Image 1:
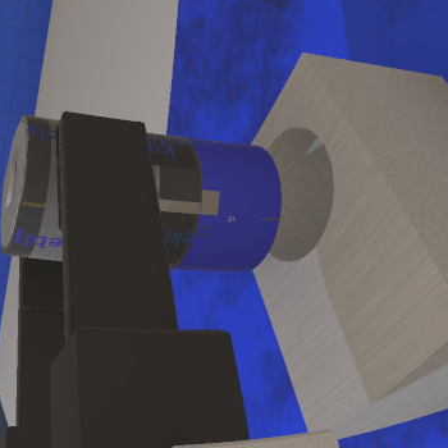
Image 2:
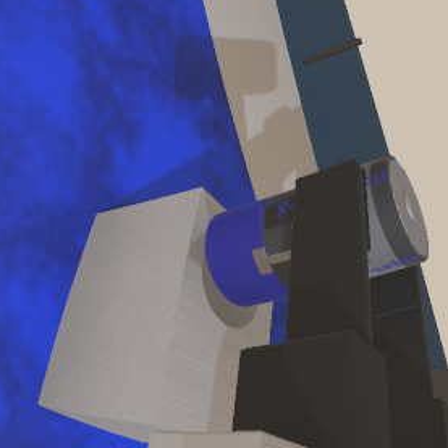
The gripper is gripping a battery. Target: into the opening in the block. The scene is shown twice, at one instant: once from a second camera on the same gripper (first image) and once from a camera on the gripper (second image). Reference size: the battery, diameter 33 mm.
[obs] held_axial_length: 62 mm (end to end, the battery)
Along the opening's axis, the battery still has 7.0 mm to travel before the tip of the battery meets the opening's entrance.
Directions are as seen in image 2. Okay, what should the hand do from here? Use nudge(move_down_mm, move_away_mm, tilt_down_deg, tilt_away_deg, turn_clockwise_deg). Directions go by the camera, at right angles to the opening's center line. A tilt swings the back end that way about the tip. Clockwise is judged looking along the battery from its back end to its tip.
nudge(7.2, 6.1, 3, 0, 0)
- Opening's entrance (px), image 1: [290, 194]
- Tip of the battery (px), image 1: [248, 208]
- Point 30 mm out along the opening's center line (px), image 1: [185, 188]
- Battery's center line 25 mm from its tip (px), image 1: [158, 201]
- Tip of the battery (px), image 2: [235, 259]
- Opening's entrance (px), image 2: [232, 280]
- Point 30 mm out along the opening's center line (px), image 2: [309, 267]
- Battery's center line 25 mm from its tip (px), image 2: [300, 241]
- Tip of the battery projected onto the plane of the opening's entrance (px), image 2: [218, 262]
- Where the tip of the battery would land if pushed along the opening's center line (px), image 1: [270, 209]
